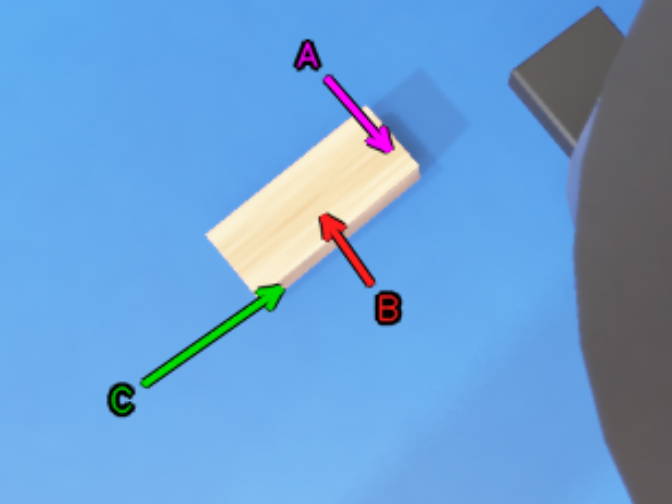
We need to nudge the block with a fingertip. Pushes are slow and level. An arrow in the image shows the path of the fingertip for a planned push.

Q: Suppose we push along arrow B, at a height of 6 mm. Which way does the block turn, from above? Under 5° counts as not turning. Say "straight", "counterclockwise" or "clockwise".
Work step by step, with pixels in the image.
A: The push goes from (370, 282) to (324, 218).
In the image, it goes mostly up.
The center of mass is at (316, 205).
The push's line passes through the center of mass.
Pushing up, through the center of mass, slides it with almost no turn.
Answer: straight
